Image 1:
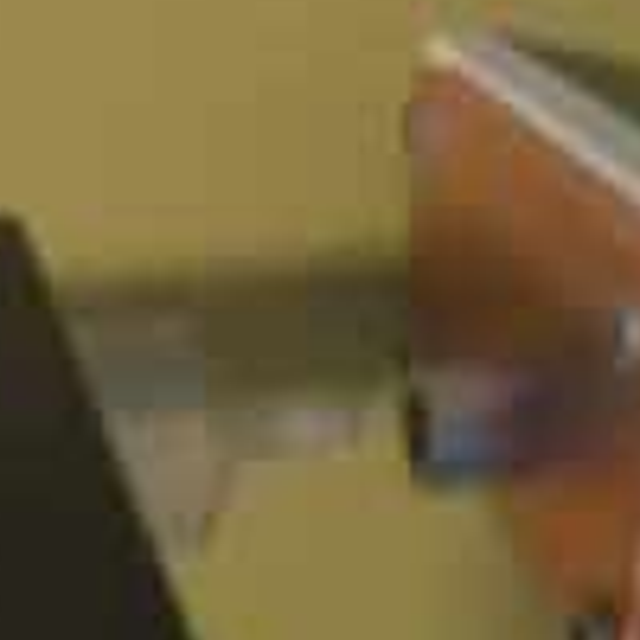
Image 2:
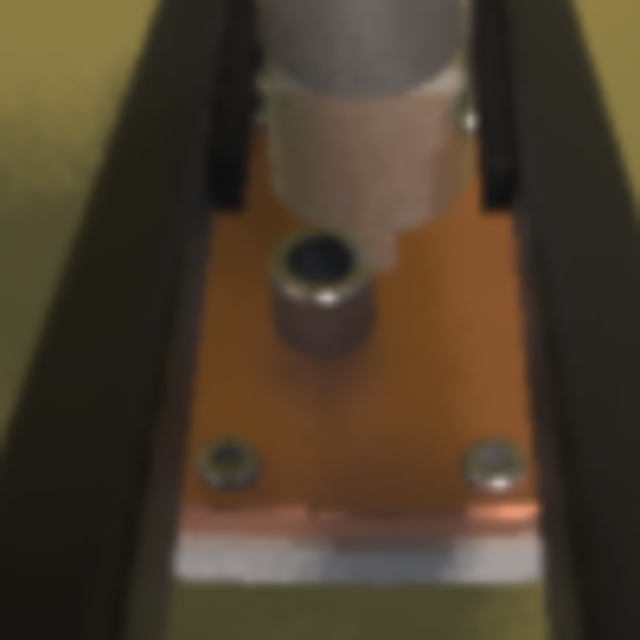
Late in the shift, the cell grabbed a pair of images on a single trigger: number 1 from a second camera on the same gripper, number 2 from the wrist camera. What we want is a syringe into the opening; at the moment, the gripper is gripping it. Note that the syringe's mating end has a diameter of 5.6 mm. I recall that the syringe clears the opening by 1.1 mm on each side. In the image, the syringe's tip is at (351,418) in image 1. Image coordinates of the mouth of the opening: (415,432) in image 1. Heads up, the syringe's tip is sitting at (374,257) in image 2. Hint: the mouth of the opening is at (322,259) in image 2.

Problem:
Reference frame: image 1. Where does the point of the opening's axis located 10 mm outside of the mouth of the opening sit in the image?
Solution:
(305,443)

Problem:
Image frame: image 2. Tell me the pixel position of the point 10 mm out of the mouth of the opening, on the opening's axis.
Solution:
(319,195)

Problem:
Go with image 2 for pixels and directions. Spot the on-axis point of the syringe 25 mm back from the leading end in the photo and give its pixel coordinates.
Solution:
(366,69)

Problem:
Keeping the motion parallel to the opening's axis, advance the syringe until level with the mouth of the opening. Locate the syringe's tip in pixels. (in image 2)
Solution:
(374,305)

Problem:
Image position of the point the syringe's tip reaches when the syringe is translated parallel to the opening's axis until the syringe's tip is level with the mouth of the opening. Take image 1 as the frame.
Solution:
(440,409)

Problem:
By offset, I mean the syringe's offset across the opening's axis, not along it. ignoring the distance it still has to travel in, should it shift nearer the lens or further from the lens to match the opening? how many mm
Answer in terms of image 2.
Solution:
further from the lens, 7 mm

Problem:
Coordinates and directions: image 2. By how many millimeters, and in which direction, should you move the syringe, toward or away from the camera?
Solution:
7 mm away from the camera

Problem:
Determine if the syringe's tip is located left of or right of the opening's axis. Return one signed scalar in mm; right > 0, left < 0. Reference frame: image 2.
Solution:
+5

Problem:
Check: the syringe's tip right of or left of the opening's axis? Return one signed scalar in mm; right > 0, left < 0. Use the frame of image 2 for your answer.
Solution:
+5

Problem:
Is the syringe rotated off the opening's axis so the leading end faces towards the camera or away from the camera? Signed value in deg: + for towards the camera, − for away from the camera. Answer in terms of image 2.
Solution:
+2

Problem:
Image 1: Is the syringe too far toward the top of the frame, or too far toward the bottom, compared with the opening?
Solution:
Too far toward the top

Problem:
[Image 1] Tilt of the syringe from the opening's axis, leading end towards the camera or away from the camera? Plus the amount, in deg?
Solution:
Towards, 2 degrees
